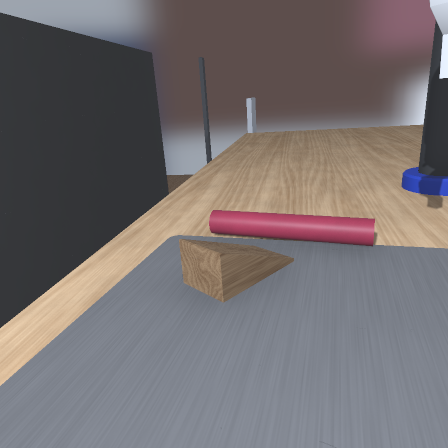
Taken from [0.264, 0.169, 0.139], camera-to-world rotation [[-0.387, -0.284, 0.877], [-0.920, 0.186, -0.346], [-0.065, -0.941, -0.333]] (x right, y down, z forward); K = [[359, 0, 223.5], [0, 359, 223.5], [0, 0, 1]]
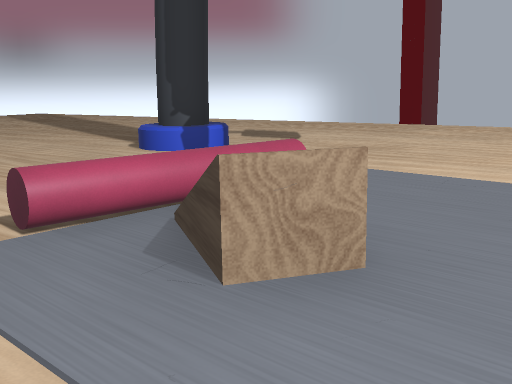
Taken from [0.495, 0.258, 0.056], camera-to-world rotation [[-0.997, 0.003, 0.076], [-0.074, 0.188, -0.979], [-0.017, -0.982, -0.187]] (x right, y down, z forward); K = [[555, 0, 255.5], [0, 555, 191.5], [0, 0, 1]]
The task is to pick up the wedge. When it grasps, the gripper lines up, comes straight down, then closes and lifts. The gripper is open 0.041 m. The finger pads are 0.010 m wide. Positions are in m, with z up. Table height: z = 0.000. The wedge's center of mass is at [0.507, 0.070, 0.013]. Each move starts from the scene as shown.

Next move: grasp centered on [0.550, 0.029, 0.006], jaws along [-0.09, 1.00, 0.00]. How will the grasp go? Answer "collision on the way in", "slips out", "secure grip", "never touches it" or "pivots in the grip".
collision on the way in

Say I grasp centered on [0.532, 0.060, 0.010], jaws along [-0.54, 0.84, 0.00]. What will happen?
A finger hits the wedge on the way in.
